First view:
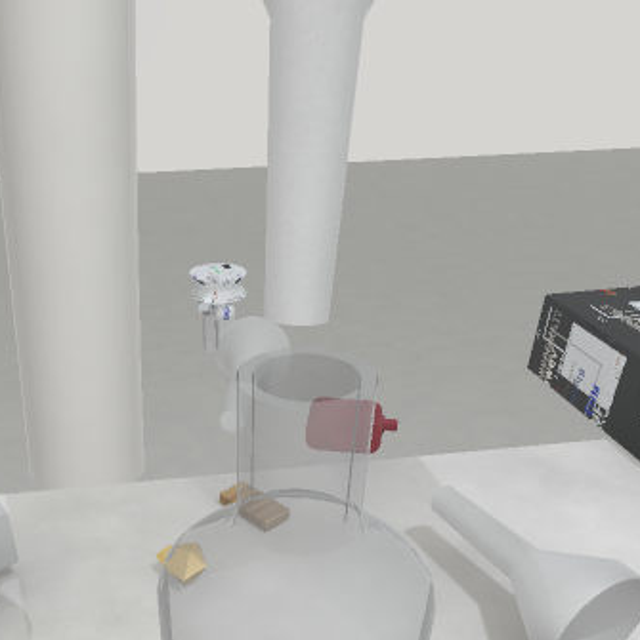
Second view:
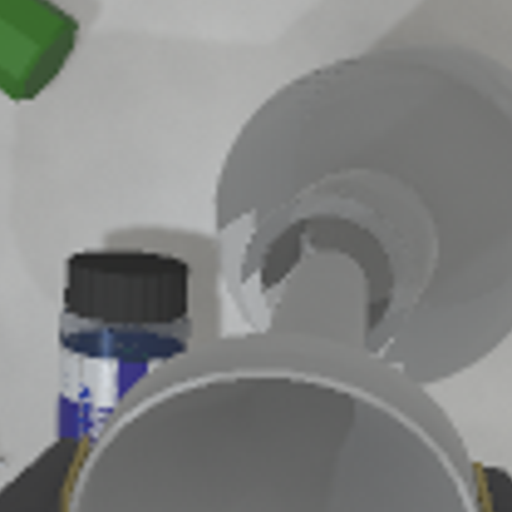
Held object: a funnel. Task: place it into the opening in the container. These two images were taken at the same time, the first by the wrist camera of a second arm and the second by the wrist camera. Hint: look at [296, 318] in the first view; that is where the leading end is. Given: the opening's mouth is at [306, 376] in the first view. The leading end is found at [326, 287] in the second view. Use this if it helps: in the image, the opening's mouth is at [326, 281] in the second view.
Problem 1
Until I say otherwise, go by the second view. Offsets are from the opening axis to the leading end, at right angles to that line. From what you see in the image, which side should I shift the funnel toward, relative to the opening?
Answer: The left
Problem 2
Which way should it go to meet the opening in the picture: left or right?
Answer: Left
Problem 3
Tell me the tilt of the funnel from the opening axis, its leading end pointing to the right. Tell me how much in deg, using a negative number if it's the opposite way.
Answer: -7
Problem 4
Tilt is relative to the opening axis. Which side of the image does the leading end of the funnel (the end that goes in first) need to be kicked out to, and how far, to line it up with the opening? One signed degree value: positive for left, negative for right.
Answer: -7°
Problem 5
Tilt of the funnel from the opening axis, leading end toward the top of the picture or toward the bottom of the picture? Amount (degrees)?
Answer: 8° up
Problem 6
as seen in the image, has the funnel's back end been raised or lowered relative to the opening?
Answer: it's been lowered.
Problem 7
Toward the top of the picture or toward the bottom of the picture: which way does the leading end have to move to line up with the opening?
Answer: Down
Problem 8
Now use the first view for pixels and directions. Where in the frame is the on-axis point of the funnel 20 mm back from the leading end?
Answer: [304, 203]
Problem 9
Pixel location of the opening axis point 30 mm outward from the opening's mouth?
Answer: [315, 217]
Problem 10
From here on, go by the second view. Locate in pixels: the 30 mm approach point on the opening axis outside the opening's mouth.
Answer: [286, 322]
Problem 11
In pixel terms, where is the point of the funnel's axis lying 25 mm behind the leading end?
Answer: [314, 348]
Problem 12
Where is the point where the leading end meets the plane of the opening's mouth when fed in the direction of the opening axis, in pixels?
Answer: [340, 273]
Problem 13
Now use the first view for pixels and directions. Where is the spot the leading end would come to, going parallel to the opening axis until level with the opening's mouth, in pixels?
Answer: [293, 374]
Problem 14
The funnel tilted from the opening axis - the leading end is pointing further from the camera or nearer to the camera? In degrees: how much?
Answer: 10° nearer
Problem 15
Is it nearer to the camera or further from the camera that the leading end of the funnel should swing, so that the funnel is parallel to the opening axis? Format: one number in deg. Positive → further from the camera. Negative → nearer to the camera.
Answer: 10
